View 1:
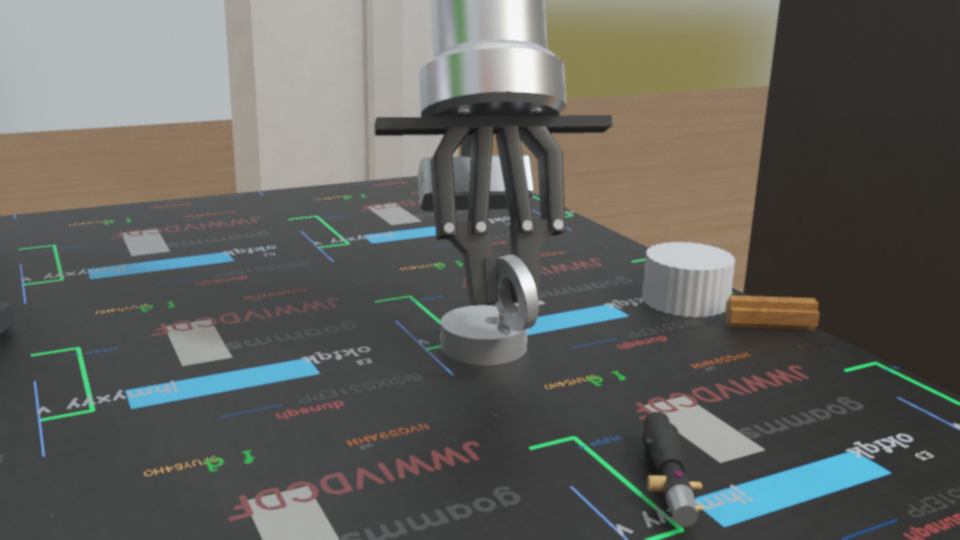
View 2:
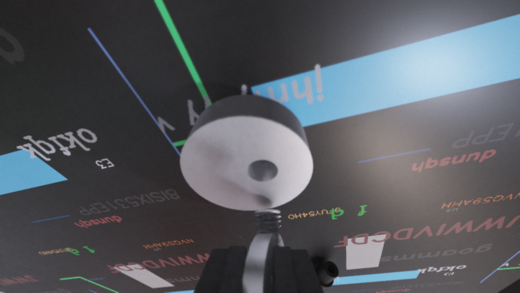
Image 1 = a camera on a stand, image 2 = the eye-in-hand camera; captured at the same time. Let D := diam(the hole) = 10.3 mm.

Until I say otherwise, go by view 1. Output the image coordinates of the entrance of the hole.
[493, 320]
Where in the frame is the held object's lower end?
[505, 327]
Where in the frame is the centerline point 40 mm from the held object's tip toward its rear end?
[518, 271]
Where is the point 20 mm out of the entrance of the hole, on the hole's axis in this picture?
[494, 283]
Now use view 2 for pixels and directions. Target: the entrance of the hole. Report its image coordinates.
[262, 171]
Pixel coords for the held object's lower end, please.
[267, 211]
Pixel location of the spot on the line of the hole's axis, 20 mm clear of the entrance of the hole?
[262, 228]
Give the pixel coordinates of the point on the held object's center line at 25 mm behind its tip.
[269, 290]
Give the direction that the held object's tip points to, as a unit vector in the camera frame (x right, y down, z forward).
[-0.02, -0.92, 0.38]
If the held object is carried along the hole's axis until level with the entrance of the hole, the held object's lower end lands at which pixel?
[267, 203]
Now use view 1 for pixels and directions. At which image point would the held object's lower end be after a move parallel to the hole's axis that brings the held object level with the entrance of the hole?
[505, 334]
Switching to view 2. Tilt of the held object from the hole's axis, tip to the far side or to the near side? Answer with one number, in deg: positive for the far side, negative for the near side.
-28
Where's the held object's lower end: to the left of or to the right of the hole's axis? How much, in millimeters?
right, 1.7 mm
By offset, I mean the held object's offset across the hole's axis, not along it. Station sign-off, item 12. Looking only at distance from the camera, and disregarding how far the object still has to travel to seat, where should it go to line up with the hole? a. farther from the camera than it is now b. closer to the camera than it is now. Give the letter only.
b
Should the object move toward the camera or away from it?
toward
